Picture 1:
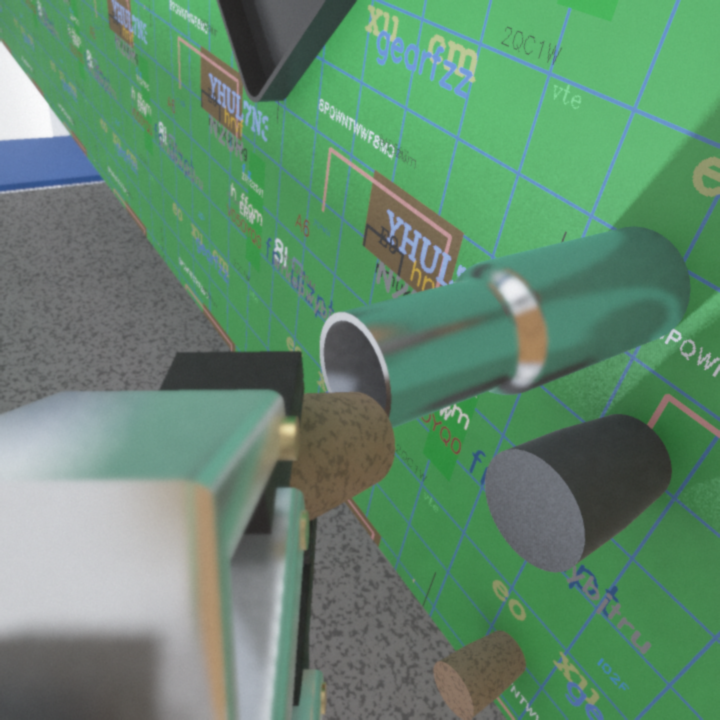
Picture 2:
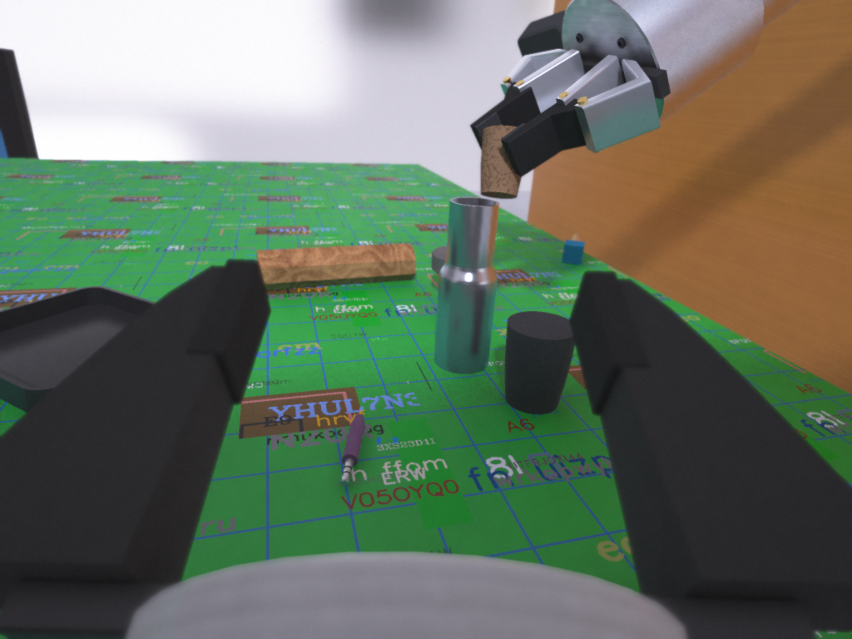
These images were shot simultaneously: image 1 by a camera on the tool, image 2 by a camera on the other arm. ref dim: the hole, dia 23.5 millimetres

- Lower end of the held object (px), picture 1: [357, 438]
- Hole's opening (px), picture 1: [352, 374]
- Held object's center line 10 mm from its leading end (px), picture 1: [323, 448]
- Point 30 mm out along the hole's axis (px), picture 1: [219, 417]
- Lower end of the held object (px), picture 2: [498, 195]
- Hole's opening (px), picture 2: [474, 201]
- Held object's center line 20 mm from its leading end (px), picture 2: [503, 157]
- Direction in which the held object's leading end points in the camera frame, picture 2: [-0.11, 0.99, 0.07]
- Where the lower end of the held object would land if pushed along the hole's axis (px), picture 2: [497, 204]
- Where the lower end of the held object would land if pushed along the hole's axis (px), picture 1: [375, 431]
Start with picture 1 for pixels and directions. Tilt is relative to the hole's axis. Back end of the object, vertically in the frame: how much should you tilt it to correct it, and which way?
4°, down
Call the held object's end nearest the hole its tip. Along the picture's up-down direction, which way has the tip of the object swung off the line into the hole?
Downward
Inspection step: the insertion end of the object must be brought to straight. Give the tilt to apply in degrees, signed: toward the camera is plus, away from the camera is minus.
19°
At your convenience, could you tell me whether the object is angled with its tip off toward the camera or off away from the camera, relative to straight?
Away
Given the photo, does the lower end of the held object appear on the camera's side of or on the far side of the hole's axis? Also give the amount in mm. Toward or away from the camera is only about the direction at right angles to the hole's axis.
1.1 mm to the camera's side
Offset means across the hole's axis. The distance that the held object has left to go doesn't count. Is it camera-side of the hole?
Yes.
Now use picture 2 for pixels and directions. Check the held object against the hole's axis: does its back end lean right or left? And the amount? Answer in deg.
1° right
